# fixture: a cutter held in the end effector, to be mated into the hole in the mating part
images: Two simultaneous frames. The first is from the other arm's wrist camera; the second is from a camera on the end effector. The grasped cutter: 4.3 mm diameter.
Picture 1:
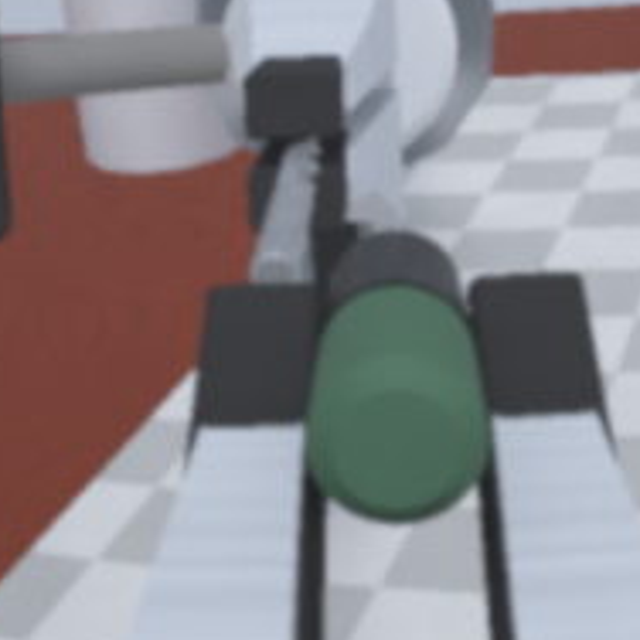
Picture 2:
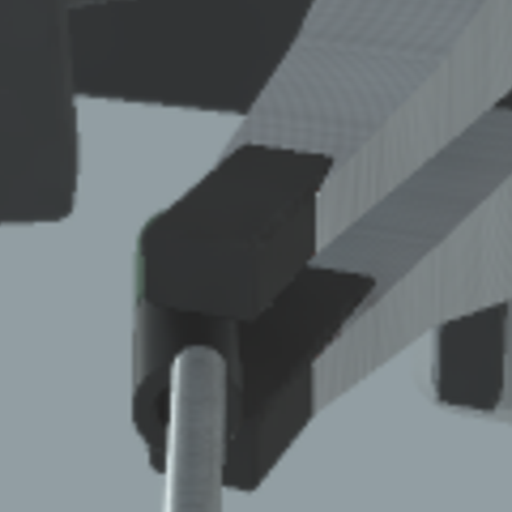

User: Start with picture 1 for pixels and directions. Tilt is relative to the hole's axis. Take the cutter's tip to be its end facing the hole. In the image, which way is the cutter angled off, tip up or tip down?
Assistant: Tip down

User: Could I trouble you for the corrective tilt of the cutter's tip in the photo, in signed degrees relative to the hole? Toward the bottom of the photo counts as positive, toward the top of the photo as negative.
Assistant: -2°

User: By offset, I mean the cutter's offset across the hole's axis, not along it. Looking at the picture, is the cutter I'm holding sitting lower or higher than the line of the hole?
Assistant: lower

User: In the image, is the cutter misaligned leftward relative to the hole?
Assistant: Yes
